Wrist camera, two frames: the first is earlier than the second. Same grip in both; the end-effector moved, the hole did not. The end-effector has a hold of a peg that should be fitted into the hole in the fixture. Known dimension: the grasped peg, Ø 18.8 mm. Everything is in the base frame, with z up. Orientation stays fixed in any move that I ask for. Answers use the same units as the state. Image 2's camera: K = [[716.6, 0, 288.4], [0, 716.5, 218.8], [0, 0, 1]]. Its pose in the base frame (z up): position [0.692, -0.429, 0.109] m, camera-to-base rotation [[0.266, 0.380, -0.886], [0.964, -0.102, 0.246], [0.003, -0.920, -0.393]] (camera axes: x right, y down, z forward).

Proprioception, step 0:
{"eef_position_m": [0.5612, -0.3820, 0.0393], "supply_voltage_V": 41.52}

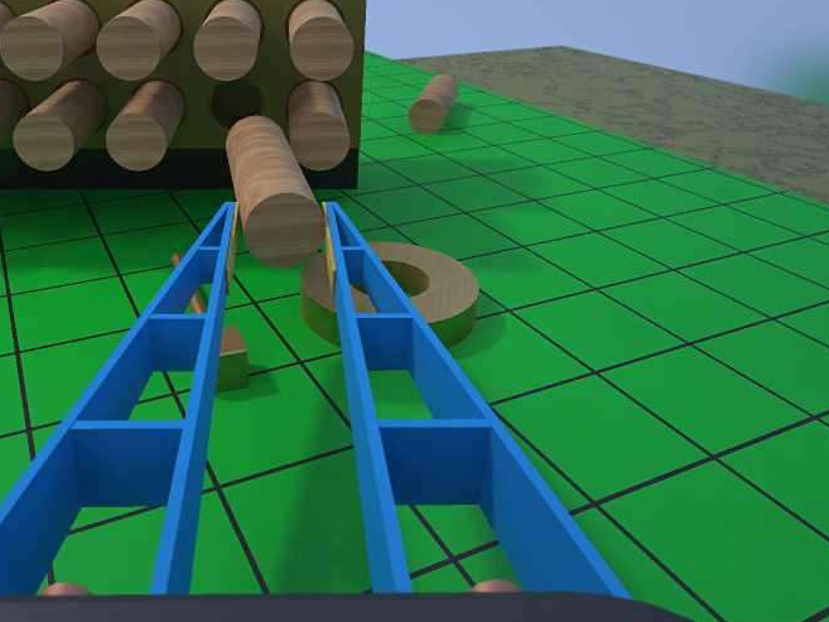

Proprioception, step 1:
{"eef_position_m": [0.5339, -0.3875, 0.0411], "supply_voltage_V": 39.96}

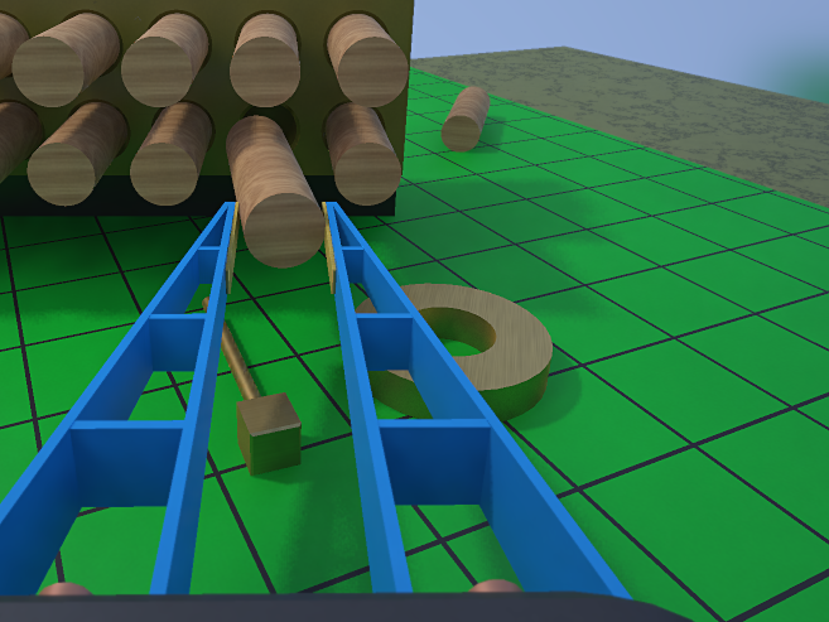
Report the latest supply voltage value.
39.96 V
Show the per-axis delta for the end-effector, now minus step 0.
[-0.0273, -0.0055, 0.0018]
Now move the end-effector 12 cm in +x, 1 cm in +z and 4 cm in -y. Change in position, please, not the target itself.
[0.1200, -0.0400, 0.0100]
